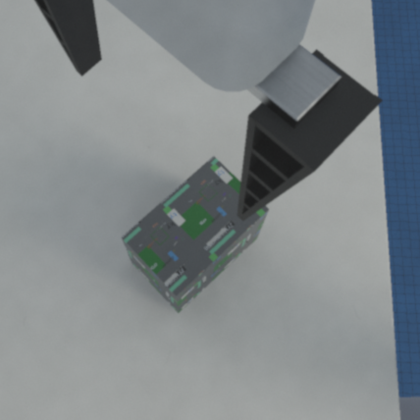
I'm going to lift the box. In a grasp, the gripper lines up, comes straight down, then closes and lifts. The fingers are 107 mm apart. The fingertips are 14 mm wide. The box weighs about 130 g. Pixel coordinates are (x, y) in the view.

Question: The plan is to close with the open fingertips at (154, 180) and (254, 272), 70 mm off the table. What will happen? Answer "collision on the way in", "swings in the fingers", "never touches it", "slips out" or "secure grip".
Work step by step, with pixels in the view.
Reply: Way in: clear.
The fingers overlap it by 16 mm from their tips.
Width at the pads: 60 mm
Once gripped, the pads press on it head-on.
Weight: about 130 g
Center of mass: (195, 238), 6 mm horizontally from the middle of where it's gripped
The pads can hold that.
Answer: secure grip
